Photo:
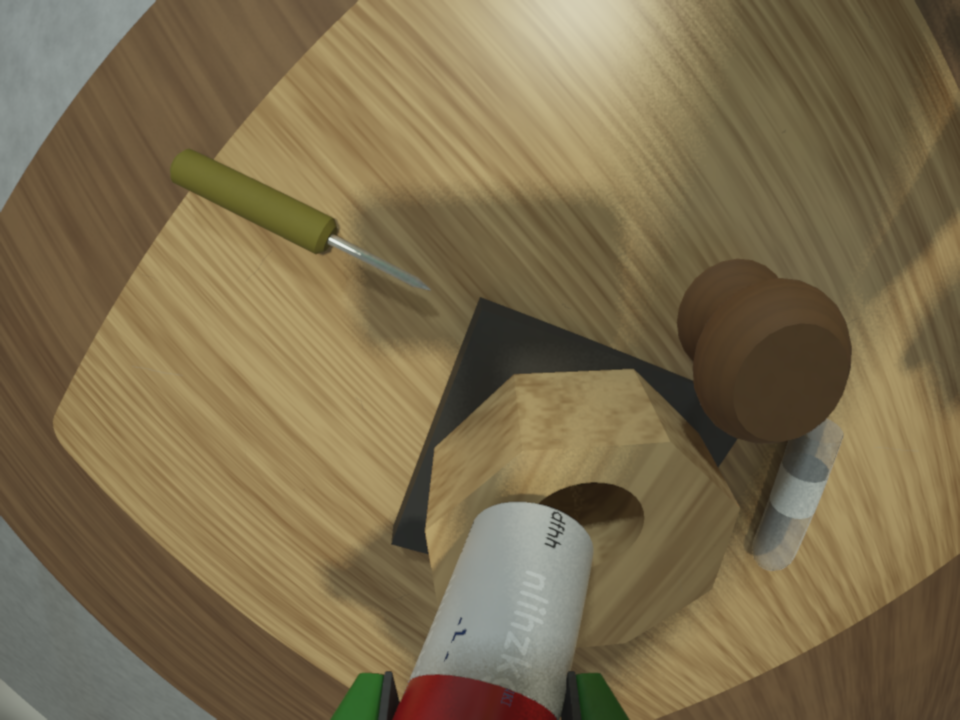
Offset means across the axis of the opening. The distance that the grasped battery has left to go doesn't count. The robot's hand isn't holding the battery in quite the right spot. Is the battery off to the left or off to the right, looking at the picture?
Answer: It's off to the left.

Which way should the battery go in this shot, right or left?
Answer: It should go right.

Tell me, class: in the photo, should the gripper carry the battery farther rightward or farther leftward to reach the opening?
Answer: It should carry it farther rightward.

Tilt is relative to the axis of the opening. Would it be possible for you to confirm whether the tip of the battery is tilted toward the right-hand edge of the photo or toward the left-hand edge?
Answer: It is tilted toward the right-hand edge.

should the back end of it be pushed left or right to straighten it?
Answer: right

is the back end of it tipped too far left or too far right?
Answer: left

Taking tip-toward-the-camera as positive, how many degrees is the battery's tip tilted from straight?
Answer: 2 degrees
